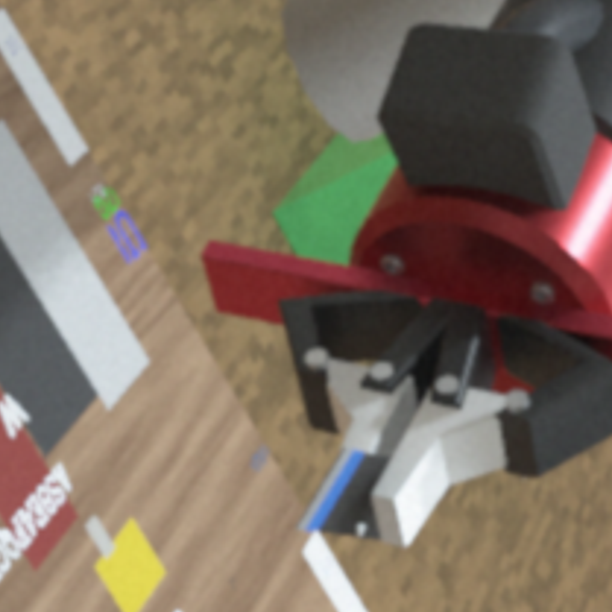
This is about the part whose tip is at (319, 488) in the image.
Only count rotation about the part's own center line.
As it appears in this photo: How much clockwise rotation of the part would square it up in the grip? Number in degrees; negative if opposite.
-19
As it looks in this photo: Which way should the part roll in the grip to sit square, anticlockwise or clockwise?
anticlockwise
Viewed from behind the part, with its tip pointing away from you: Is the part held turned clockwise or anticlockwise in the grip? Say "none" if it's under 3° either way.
anticlockwise
